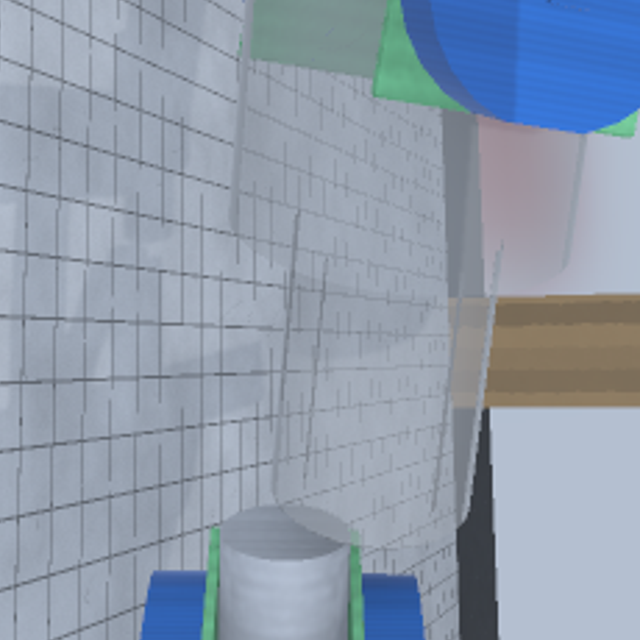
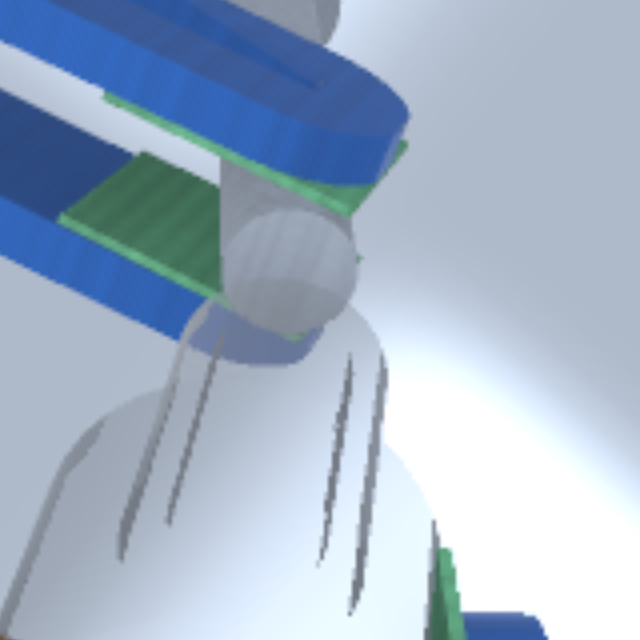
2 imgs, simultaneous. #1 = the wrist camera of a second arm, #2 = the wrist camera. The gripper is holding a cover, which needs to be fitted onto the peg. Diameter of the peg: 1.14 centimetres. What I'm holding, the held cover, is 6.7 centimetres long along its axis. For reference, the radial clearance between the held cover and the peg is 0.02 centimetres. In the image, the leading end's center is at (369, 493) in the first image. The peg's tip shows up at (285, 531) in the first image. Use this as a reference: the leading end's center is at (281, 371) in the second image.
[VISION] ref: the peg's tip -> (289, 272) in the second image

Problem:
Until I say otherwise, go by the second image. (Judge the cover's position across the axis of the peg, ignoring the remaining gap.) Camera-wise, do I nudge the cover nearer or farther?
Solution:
nearer
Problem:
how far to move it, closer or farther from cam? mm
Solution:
closer, 7.5 mm
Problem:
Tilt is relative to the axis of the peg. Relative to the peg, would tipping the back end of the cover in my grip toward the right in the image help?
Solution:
Yes
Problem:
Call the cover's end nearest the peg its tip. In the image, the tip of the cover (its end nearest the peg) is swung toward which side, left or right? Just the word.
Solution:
right
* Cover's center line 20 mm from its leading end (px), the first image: (392, 283)
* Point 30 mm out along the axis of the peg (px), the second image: (309, 480)
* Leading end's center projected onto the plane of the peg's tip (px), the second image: (280, 353)
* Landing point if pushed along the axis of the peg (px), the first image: (368, 523)
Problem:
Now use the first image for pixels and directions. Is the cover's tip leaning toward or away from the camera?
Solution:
It's leaning away from the camera.
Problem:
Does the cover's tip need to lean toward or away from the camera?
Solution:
It needs to lean toward the camera.
